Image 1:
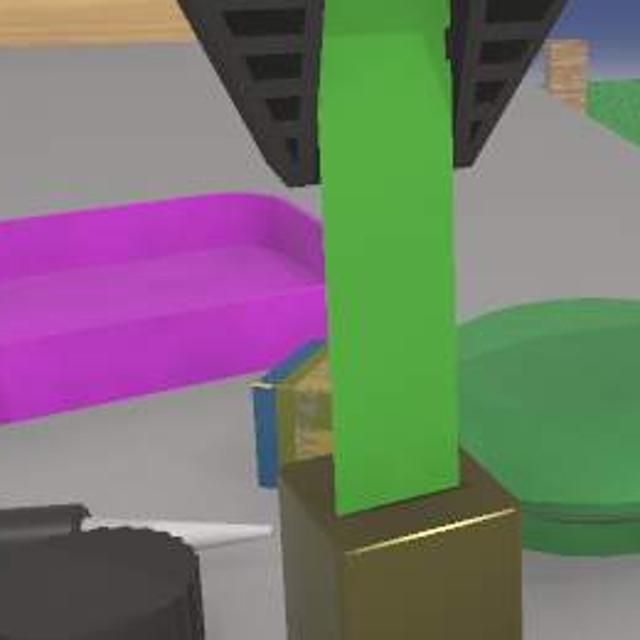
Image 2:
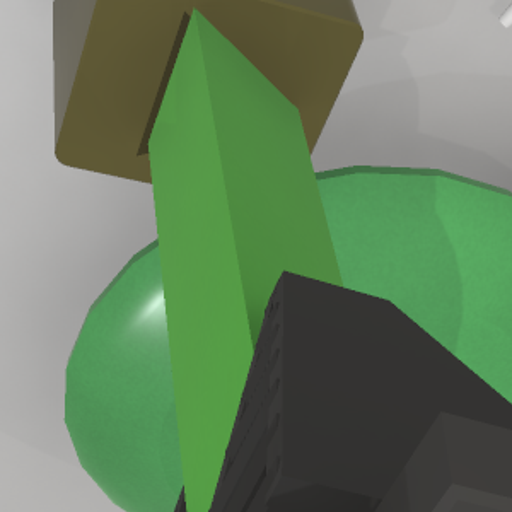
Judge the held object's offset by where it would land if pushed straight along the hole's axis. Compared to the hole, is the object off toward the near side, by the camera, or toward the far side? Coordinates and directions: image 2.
Toward the near side, 1.4 mm.
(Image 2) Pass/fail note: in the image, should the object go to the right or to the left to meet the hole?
To the left
